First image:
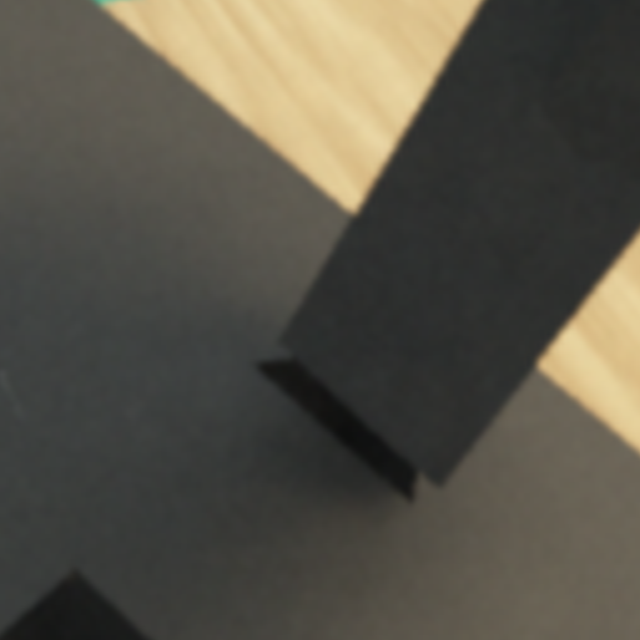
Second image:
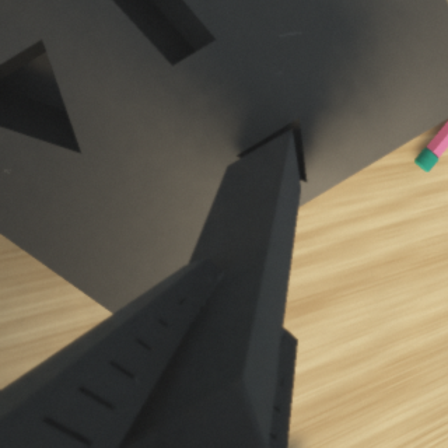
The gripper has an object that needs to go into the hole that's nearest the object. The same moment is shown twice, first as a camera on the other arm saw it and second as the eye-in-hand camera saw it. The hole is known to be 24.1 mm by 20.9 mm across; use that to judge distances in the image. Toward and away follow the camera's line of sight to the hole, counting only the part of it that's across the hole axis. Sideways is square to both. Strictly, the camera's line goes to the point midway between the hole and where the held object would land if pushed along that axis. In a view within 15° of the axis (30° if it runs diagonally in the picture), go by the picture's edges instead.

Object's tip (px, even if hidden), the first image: [389, 389]
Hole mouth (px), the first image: [367, 399]
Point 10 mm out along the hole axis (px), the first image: [395, 348]
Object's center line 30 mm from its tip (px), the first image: [517, 204]
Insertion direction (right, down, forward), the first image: [-0.29, 0.59, 0.75]
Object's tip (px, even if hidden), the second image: [274, 160]
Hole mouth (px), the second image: [281, 152]
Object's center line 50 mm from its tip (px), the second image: [241, 297]
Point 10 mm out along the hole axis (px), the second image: [275, 167]
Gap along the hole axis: 4.0 mm
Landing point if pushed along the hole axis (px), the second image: [276, 155]
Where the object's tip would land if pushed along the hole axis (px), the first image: [378, 408]

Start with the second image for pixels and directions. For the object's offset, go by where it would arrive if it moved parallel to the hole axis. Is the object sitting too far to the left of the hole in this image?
Yes

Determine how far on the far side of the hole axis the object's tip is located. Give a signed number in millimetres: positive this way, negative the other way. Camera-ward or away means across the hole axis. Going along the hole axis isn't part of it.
1.3

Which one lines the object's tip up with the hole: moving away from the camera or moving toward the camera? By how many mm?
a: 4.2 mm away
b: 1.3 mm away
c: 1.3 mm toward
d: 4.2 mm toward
c

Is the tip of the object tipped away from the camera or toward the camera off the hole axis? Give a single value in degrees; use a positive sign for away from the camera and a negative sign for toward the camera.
-6

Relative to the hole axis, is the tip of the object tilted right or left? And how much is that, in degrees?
Left, 6°

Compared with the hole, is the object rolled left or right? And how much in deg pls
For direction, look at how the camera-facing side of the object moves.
0°

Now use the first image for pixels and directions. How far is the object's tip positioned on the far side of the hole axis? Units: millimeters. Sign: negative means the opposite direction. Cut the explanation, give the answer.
-0.4
